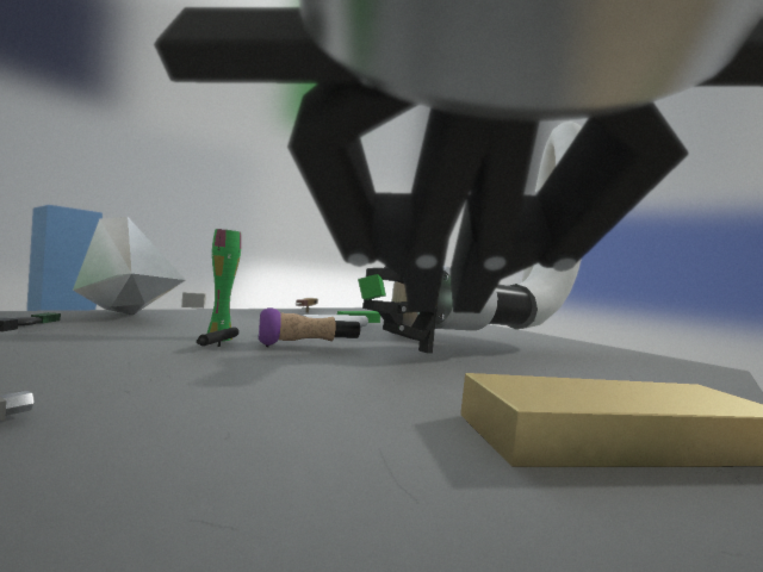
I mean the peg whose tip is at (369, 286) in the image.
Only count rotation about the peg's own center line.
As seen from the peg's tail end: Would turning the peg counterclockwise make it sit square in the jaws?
yes
